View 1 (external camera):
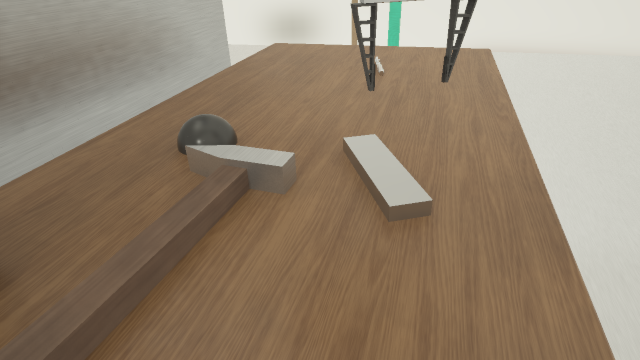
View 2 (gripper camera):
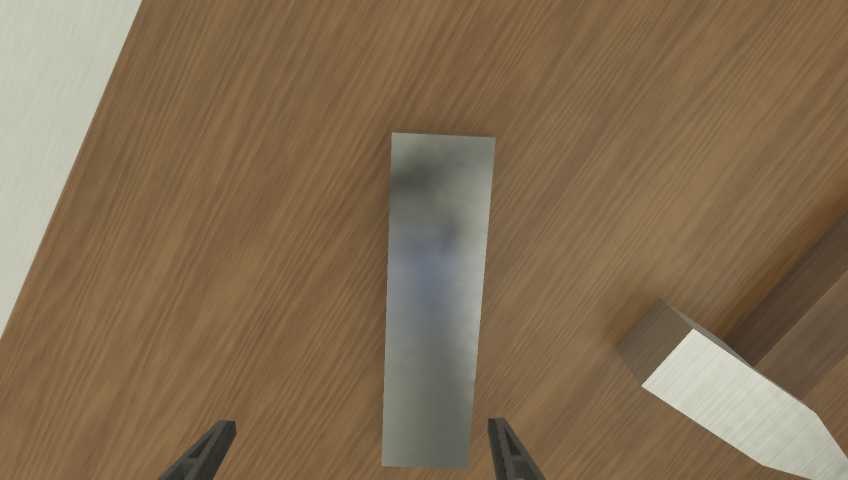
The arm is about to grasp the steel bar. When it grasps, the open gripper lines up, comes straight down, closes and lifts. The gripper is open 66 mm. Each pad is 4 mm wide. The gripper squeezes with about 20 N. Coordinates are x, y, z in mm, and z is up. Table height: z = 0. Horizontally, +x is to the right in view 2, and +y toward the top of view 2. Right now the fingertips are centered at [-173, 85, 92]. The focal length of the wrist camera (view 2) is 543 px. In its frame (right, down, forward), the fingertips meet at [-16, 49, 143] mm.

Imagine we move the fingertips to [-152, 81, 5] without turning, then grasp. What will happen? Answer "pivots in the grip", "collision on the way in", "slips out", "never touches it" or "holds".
holds
